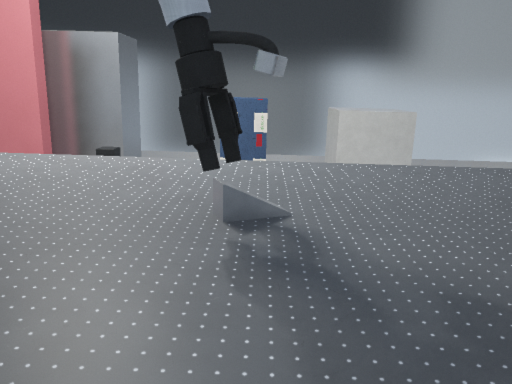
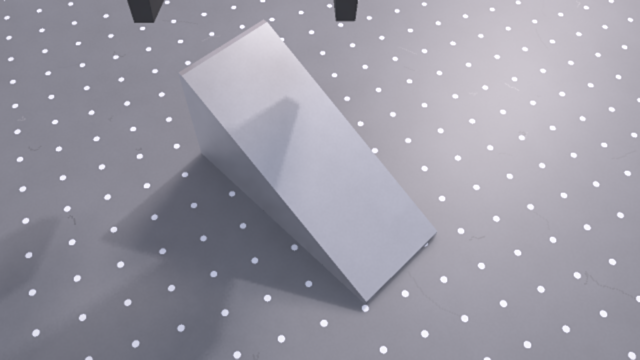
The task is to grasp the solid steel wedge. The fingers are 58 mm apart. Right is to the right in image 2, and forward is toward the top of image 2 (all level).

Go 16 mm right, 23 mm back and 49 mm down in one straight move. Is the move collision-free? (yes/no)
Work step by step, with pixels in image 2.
Path of the gripper's tip: [247, 9] to [297, 152]
Height above the table: 65 mm to 16 mm
After 21 mm, a finger hits the solid steel wedge at [184, 69].
Answer: no
